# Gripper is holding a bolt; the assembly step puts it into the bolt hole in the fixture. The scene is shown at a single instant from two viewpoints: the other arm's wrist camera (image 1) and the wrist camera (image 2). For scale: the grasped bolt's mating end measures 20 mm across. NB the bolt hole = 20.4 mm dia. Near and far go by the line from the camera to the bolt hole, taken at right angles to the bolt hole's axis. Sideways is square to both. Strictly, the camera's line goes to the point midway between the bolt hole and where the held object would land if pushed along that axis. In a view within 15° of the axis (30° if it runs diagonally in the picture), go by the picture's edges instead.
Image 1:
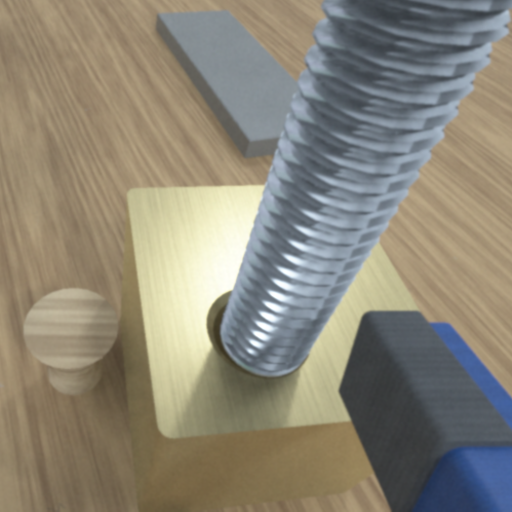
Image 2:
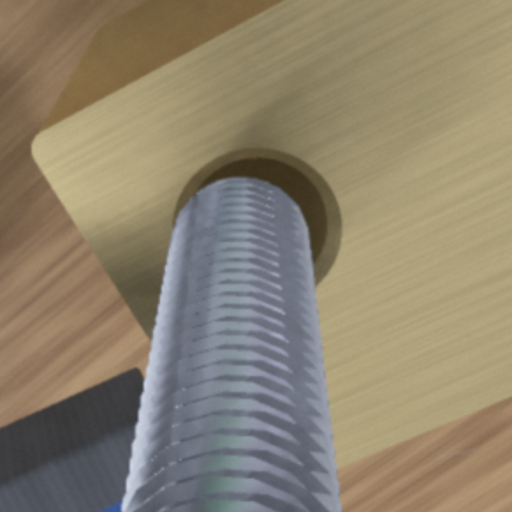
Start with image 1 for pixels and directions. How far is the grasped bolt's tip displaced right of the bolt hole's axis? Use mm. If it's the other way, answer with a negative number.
1.7
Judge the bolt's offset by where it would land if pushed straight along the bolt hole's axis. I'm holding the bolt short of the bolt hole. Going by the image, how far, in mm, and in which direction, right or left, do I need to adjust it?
1.7 mm, left
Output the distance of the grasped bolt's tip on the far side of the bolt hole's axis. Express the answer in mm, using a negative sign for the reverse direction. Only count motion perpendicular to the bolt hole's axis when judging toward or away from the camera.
-2.1
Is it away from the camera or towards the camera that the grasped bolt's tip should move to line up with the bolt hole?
Away
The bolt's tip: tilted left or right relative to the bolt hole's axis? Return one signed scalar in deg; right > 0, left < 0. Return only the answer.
1.4
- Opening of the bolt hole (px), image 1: (258, 329)
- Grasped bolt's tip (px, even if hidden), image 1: (262, 338)
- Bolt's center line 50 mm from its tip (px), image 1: (344, 156)
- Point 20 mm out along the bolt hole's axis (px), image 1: (284, 275)
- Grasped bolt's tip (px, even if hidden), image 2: (241, 241)
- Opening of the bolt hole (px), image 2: (257, 231)
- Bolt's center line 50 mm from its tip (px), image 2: (235, 415)
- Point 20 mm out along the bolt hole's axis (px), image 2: (257, 290)
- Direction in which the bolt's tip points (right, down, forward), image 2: [0.00, -0.51, 0.86]
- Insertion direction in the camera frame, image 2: [0.00, -0.53, 0.85]
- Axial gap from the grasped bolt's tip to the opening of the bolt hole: 0.4 mm
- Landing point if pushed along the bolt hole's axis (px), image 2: (241, 240)
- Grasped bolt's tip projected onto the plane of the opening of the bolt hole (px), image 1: (262, 339)
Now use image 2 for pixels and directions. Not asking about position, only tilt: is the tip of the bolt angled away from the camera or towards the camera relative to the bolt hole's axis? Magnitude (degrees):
Away, 1.4°
